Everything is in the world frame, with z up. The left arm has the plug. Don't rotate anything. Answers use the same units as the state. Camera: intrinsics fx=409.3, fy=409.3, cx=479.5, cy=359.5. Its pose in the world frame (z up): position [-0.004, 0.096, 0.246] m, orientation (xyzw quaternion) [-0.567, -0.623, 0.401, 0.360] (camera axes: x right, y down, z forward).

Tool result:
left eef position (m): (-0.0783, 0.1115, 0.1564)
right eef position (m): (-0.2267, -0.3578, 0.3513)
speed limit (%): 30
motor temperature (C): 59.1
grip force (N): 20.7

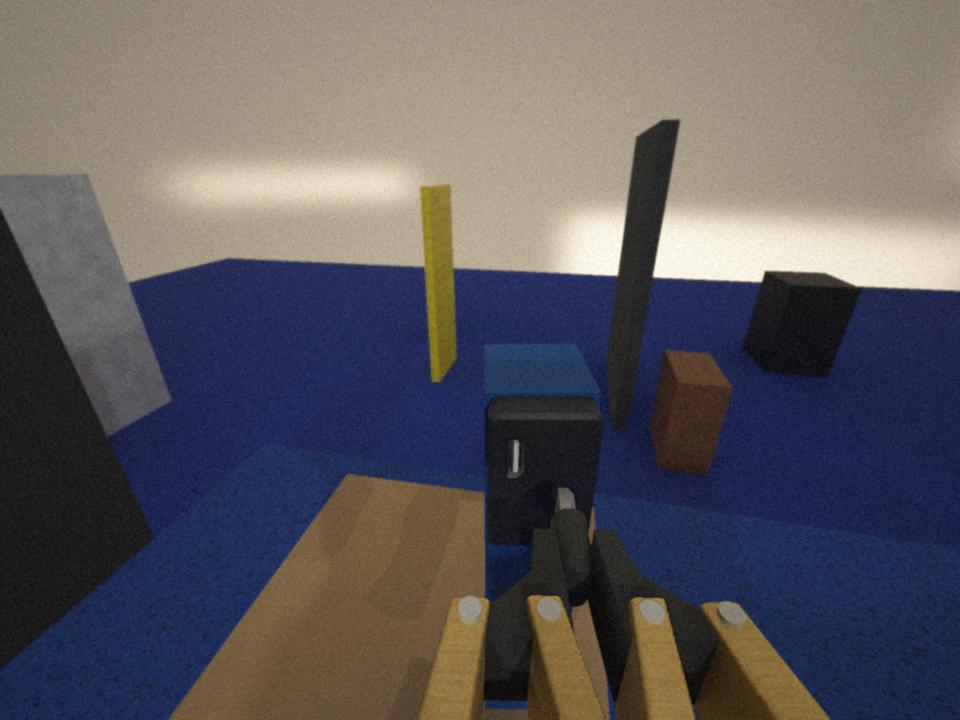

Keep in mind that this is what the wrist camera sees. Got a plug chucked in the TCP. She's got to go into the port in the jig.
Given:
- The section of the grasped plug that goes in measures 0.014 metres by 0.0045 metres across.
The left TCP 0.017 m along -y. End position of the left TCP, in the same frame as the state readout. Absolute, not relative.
(-0.0783, 0.0945, 0.1564)
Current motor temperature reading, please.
59.1 C
